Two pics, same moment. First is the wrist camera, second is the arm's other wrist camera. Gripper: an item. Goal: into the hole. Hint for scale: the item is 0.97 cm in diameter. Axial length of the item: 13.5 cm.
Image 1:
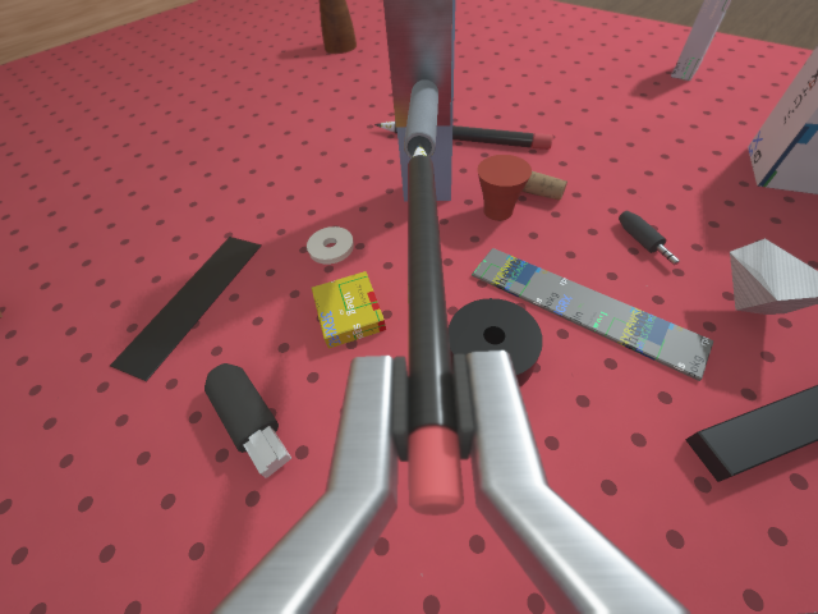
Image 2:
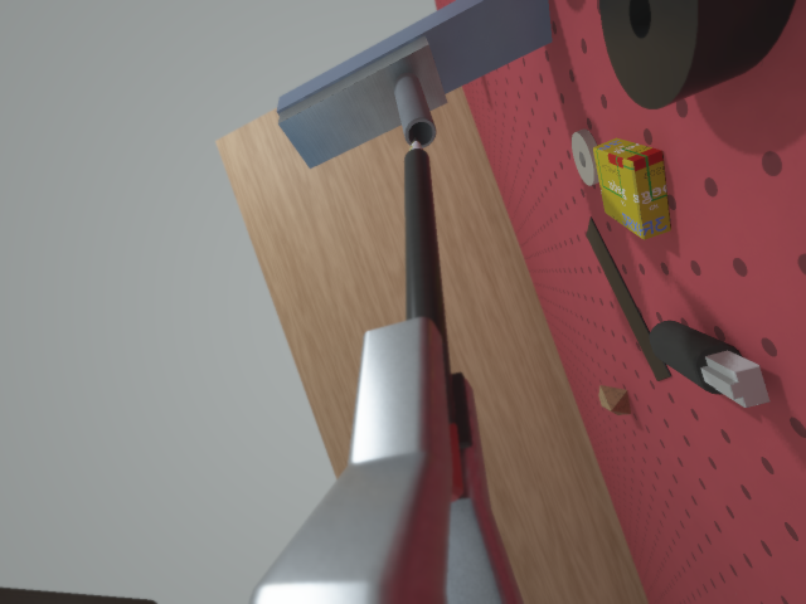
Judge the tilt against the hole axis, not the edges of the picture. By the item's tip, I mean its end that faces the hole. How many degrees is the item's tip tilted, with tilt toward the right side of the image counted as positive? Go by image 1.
-4°
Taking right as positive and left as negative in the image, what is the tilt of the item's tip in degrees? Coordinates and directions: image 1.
-4°
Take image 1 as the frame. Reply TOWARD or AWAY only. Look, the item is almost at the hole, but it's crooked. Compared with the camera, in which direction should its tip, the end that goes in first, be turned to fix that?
TOWARD
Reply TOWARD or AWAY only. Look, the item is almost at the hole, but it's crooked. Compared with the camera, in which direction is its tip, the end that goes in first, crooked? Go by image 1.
AWAY
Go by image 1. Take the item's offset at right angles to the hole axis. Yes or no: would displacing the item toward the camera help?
No
